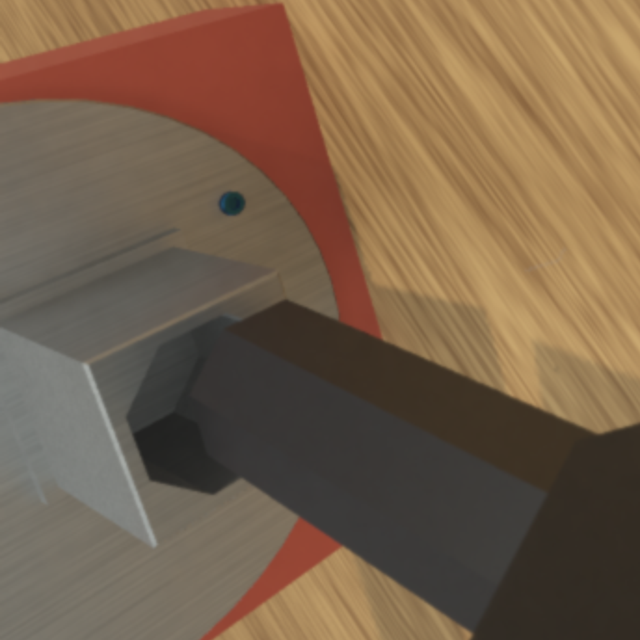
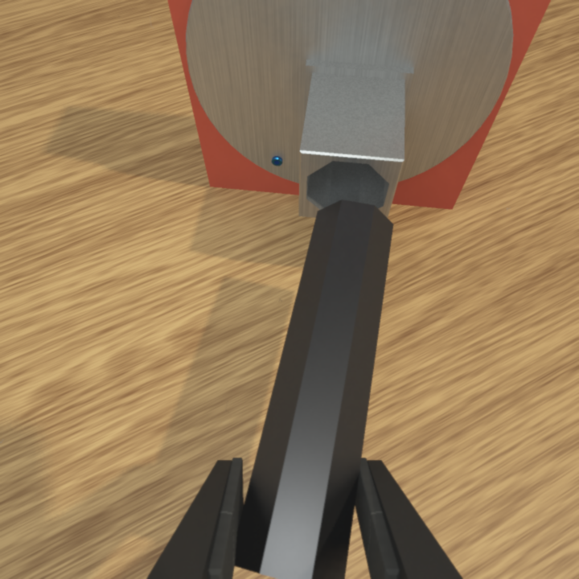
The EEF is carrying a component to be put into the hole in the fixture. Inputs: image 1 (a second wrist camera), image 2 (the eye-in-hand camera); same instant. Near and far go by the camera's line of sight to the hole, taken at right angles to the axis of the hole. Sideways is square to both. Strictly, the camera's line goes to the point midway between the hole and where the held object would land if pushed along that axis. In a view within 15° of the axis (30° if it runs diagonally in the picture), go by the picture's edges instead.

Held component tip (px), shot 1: (274, 384)
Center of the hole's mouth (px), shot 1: (219, 403)
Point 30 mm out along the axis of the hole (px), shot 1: (349, 457)
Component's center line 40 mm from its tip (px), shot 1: (478, 494)
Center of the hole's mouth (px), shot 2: (346, 191)
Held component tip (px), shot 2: (353, 227)
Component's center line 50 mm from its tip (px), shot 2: (318, 405)
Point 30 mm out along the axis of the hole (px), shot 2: (338, 285)
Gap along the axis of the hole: 9 mm
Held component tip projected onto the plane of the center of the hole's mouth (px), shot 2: (355, 201)
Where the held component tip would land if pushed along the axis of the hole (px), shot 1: (238, 371)

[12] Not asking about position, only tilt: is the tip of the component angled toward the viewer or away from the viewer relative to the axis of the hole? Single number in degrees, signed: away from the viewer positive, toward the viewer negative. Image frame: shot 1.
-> -3

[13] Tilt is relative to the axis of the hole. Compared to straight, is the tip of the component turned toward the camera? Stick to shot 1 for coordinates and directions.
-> Yes

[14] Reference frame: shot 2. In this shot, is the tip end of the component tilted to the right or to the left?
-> It's tilted to the right.

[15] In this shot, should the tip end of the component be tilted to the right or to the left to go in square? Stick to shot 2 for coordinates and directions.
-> It should be tilted to the left.
